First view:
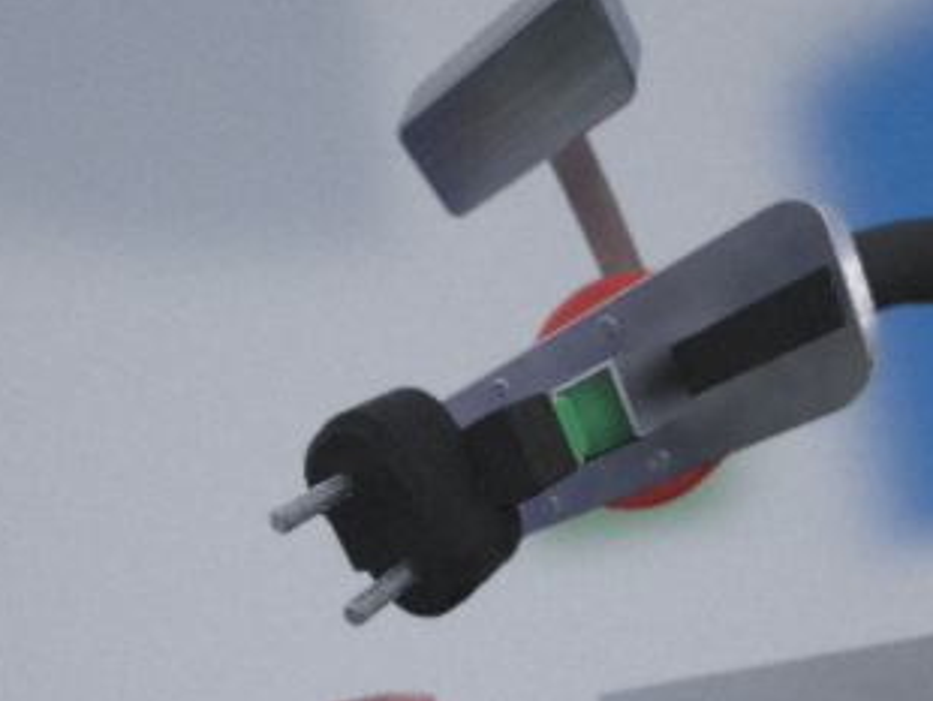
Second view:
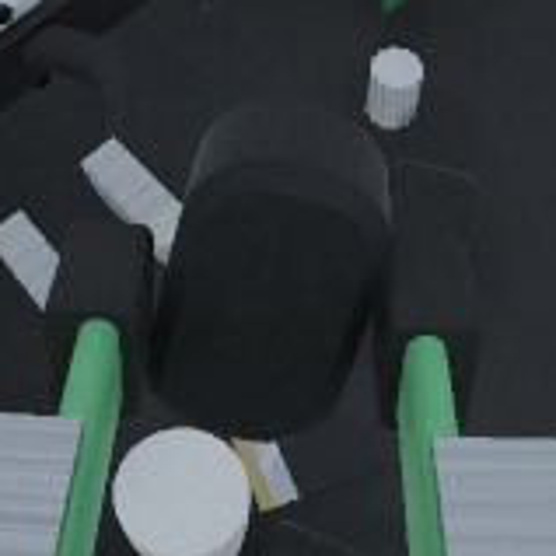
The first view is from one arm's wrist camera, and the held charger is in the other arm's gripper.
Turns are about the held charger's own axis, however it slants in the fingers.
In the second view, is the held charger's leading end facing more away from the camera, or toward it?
away
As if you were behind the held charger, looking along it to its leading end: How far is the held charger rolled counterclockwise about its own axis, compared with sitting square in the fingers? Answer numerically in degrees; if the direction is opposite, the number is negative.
-12
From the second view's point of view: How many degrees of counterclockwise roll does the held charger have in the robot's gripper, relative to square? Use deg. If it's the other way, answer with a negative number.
-12
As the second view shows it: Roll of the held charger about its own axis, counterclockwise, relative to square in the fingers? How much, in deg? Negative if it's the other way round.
-12
